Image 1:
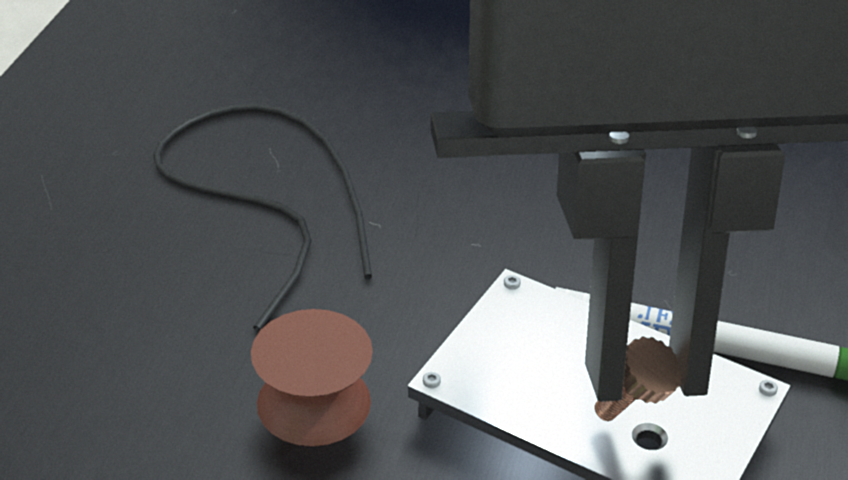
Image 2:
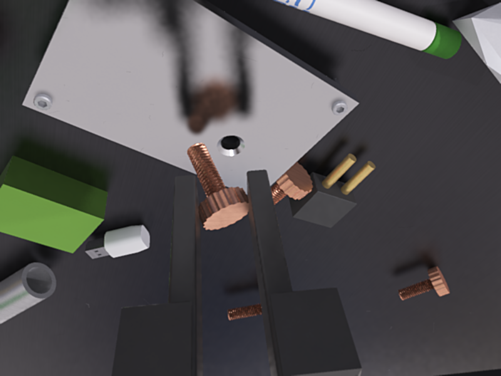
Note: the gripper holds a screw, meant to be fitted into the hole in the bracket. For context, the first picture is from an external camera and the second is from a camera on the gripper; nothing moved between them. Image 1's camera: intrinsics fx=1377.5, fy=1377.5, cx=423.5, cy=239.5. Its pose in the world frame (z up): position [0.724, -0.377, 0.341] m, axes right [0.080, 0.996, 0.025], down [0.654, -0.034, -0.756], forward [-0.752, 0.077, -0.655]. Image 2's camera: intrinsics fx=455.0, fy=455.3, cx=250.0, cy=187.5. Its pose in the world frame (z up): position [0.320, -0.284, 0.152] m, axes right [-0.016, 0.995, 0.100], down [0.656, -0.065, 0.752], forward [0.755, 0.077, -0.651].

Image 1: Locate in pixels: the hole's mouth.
(649, 436)
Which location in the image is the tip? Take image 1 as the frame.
(604, 410)
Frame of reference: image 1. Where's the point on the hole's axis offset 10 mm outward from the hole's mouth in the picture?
(654, 414)
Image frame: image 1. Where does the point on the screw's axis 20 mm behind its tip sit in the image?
(636, 381)
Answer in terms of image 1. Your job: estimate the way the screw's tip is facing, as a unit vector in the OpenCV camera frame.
[-0.38, 0.53, 0.76]
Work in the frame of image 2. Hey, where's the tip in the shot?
(195, 148)
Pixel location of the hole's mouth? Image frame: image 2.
(230, 145)
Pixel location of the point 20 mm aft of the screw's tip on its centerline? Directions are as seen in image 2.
(216, 191)
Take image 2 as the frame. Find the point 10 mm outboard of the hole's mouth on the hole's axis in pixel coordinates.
(232, 163)
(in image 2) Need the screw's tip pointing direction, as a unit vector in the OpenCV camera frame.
[-0.42, -0.83, 0.37]
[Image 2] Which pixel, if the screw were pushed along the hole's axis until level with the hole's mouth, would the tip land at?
(195, 137)
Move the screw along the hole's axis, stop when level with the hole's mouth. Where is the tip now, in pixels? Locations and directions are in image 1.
(602, 424)
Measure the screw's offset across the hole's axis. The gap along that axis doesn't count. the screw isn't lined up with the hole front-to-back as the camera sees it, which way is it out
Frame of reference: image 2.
forward, toward the camera
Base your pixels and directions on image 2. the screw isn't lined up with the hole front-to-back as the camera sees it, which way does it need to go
back, away from the camera
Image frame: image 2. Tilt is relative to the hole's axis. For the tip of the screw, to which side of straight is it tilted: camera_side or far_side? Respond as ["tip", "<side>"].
["tip", "camera_side"]
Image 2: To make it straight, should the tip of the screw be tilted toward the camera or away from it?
The tip should be tilted 16° away from the camera.
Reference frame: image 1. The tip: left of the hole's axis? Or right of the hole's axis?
Left
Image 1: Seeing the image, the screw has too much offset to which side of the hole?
The left
